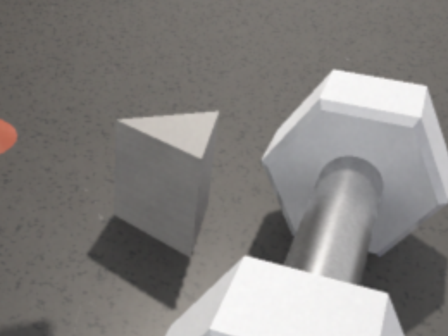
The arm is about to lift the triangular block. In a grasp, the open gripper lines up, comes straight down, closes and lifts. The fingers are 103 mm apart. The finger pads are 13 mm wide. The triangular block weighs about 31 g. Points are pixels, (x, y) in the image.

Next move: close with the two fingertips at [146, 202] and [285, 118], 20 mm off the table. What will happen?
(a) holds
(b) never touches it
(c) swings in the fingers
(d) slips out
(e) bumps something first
a
